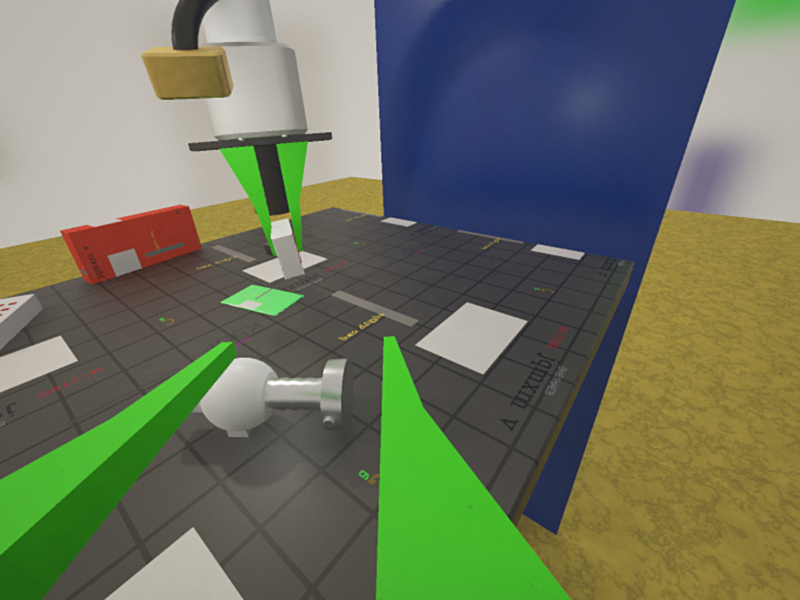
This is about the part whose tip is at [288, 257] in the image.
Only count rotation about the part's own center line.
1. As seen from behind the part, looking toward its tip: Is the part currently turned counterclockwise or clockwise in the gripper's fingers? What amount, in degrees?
clockwise, 6°
